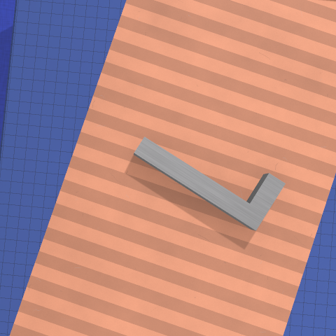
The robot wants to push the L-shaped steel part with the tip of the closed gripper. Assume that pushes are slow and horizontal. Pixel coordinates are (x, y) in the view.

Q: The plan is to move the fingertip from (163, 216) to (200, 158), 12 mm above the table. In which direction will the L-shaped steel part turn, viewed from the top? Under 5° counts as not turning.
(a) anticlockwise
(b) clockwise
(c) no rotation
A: b
